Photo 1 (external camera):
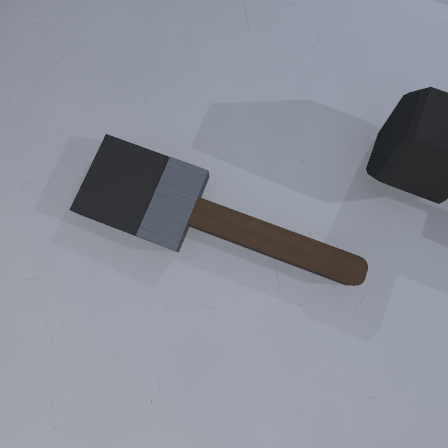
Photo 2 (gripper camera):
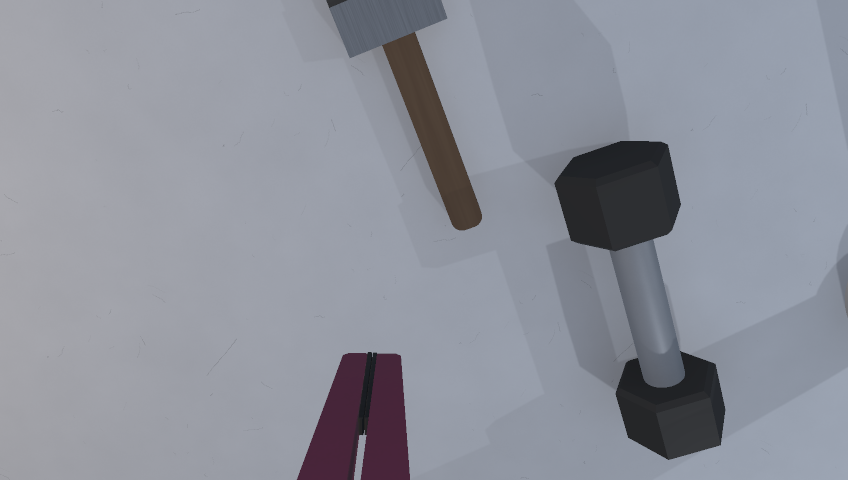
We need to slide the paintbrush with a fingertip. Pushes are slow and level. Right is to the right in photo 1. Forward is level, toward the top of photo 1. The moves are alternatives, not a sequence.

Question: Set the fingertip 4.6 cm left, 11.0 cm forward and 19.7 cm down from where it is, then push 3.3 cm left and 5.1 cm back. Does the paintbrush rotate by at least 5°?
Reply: Yes.

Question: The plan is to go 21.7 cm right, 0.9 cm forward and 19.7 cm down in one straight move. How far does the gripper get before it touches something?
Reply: About 25.1 cm

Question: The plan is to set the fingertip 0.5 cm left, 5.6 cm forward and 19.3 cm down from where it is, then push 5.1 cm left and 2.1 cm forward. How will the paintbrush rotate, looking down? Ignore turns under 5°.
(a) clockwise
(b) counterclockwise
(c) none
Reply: b

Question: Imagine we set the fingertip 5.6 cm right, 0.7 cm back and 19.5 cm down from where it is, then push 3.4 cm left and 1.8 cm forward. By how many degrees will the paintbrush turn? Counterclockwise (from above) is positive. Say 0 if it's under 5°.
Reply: 0

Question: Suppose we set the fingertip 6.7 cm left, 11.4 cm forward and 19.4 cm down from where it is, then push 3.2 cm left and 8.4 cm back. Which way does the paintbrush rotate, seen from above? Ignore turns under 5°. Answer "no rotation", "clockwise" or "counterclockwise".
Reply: counterclockwise

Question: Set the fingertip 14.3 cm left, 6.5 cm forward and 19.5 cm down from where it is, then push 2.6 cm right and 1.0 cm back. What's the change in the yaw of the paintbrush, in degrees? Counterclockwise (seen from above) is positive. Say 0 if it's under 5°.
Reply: 0

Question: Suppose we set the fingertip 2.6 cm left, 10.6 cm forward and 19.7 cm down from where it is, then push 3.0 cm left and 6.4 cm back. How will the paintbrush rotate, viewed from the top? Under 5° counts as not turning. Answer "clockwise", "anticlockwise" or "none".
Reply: none

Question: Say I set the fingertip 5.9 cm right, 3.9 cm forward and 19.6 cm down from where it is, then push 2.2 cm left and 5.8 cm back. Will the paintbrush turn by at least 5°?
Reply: Yes.
